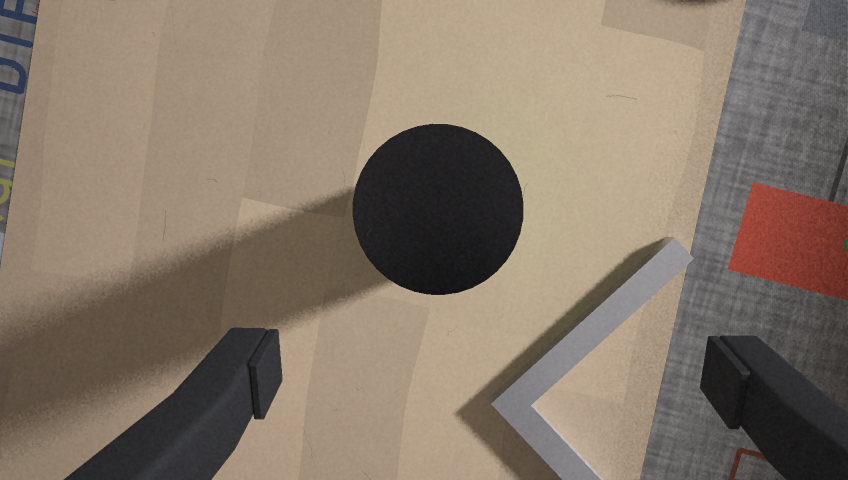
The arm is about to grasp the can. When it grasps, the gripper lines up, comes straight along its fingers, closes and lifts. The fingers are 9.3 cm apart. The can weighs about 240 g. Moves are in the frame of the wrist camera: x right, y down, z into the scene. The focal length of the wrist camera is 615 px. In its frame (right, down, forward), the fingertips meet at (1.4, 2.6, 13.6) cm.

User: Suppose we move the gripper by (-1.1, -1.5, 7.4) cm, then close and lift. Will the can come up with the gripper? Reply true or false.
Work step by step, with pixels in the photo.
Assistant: Open fingertips: (298, 271) and (571, 274)
Their height above the table: 11.5 cm
Way in: clear.
The fingers overlap it by 1.9 cm from their tips.
They meet a corner or a slope.
That's too steep for friction to hold.
Answer: false
